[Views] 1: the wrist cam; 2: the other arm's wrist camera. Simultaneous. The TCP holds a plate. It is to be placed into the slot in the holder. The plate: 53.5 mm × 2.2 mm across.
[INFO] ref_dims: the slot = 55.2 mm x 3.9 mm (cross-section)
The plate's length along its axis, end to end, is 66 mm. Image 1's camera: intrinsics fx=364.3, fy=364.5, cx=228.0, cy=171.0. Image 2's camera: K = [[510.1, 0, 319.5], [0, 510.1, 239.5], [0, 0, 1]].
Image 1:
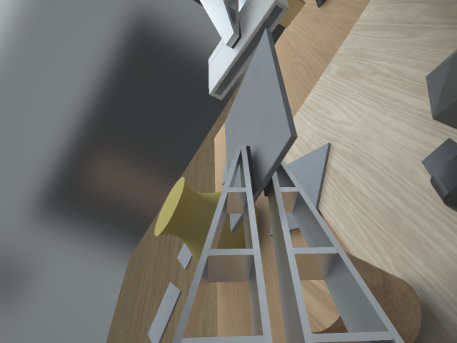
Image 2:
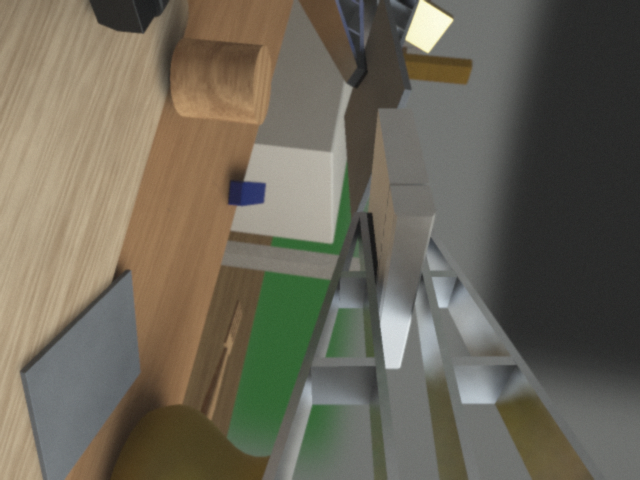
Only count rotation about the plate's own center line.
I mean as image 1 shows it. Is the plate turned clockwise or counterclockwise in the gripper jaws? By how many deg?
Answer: Clockwise, 17 deg

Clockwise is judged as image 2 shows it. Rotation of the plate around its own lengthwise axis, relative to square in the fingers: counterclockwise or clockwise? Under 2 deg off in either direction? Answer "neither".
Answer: Counterclockwise
